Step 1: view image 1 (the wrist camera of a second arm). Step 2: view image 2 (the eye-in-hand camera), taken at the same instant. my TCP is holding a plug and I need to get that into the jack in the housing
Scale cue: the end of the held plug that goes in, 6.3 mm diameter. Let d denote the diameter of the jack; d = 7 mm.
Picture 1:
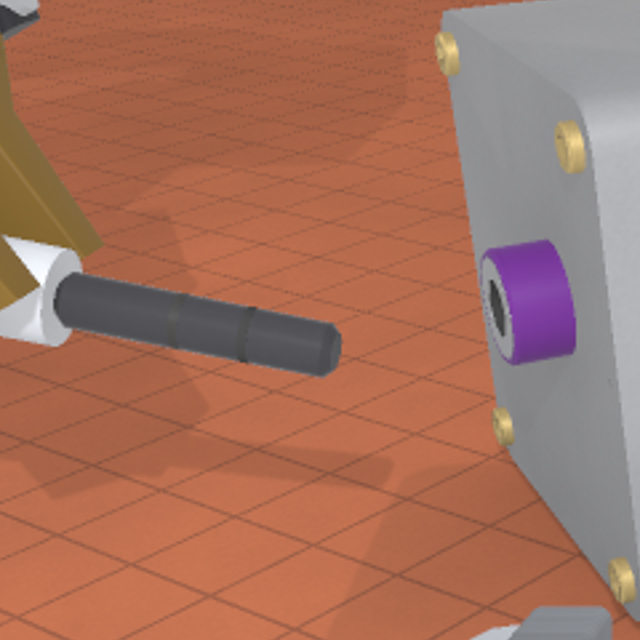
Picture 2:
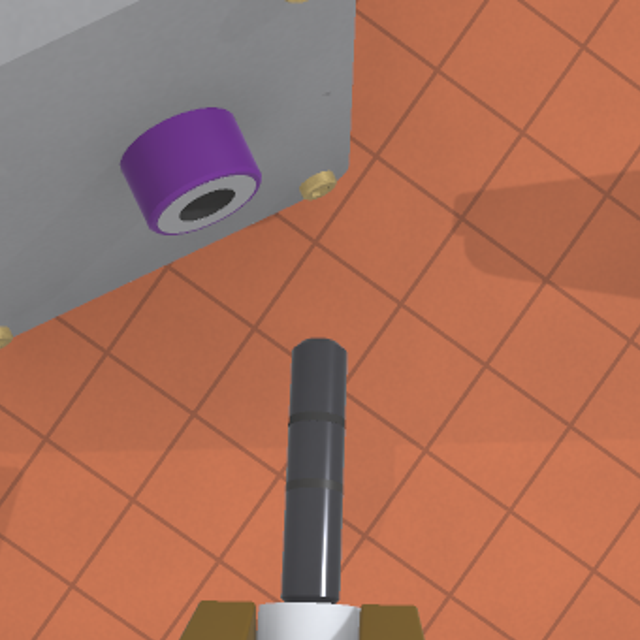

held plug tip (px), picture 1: (336, 352)
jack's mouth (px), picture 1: (497, 308)
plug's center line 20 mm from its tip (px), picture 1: (154, 316)
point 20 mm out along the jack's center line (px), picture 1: (325, 339)
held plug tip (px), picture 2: (319, 345)
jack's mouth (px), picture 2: (207, 205)
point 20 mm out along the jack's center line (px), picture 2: (283, 364)
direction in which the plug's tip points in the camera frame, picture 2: [0.03, -0.98, 0.21]
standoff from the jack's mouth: 19.8 mm
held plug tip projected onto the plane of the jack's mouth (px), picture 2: (244, 187)
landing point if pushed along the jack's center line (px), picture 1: (508, 320)

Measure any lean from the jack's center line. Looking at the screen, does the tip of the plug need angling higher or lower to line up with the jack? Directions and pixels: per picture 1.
Higher

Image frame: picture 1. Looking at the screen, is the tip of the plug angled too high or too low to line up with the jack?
Too low

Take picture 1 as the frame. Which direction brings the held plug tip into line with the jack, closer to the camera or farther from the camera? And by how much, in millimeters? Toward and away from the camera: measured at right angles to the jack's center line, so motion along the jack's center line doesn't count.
4.4 mm farther

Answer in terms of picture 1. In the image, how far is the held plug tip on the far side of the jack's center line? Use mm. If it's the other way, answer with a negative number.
-4.4

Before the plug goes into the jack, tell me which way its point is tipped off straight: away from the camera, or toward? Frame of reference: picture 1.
Toward

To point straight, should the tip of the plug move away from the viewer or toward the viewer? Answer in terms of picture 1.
away

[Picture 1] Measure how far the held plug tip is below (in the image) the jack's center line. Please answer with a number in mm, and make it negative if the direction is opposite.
1.7
